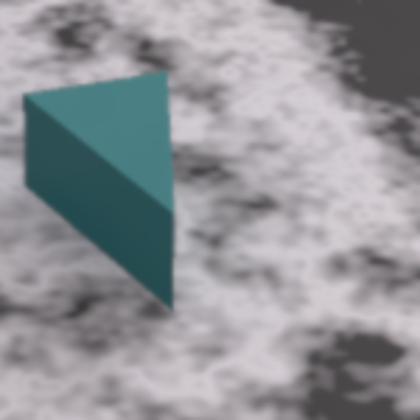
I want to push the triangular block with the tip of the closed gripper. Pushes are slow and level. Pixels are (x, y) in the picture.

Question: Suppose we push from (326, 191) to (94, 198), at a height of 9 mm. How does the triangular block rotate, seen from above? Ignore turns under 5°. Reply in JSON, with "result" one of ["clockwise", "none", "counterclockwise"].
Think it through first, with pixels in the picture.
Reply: In the picture, it goes mostly left.
The center of mass is at (120, 171). Projected to the push's height, it's at (120, 187).
The push's line passes below the center of mass.
Pushing left, below the center of mass, turns it clockwise.
Answer: {"result": "clockwise"}
